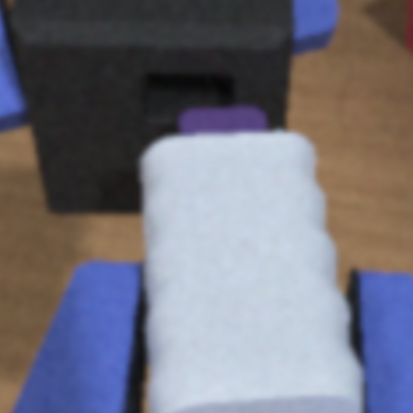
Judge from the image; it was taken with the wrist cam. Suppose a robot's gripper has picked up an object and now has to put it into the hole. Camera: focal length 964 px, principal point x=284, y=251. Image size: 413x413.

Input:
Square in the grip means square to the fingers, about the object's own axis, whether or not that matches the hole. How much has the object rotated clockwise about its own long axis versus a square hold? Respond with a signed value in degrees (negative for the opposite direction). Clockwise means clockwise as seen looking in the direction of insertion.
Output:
-1

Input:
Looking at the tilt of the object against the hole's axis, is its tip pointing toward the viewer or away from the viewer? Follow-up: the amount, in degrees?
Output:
away, 5°

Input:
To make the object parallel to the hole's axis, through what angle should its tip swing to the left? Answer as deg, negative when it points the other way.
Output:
-4

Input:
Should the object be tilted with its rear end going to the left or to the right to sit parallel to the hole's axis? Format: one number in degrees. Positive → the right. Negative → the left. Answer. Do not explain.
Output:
-4

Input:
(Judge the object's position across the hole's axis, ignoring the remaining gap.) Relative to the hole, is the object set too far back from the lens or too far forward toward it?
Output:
Too far back from the lens, 1.9 mm.

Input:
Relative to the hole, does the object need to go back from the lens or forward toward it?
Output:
Forward toward the lens, 1.9 mm.

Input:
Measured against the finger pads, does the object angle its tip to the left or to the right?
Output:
left
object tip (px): x=221, y=126
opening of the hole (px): x=189, y=98
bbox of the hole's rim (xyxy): [141, 74, 235, 121]
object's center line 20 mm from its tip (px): x=238, y=271
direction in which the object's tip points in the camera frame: [-0.12, -0.73, 0.68]
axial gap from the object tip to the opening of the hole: 2.0 mm
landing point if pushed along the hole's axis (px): x=221, y=112
